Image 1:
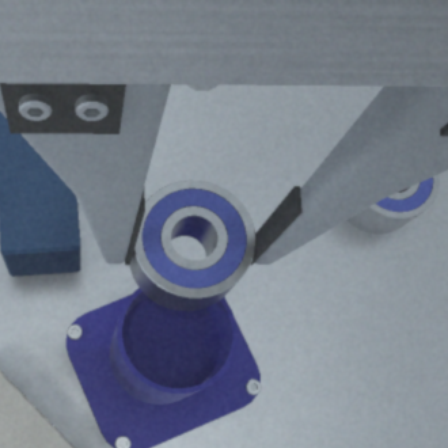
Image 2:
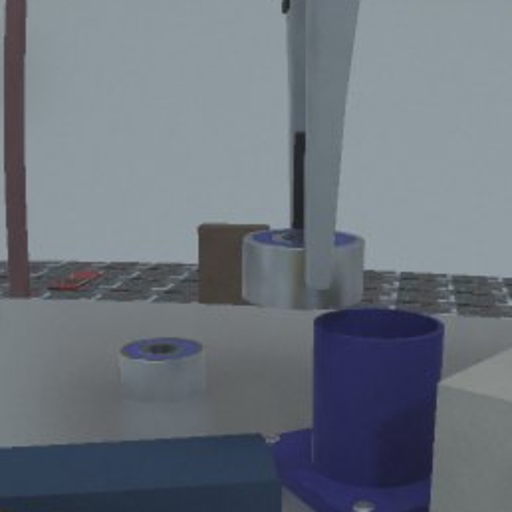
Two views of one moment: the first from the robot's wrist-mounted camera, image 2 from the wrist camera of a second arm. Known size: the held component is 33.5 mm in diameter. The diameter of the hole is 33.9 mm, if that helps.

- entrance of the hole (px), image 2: [379, 322]
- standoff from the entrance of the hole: 8 mm
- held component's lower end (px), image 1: [184, 256]
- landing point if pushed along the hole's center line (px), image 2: [301, 322]
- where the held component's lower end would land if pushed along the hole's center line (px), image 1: [180, 264]
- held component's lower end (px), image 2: [302, 295]
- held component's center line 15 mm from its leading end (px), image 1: [193, 239]
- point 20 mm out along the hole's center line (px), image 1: [189, 318]
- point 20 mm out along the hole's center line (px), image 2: [381, 253]

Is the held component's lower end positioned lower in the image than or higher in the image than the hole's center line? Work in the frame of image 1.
higher

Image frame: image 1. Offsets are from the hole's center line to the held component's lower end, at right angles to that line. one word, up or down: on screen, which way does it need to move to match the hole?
down
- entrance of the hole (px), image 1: [177, 333]

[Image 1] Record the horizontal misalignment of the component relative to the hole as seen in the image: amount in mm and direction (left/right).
1 mm right

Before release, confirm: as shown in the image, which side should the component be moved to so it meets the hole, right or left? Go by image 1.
Left

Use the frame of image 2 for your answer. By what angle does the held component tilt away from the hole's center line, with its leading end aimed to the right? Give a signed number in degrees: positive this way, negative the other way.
-0.6
